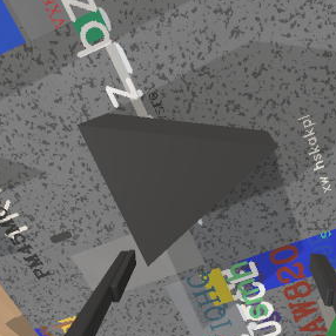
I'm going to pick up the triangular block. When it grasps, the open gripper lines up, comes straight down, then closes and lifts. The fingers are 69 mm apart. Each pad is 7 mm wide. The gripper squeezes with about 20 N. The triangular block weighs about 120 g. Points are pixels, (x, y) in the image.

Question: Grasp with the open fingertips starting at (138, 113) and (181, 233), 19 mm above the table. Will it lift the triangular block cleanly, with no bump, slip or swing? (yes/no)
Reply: yes
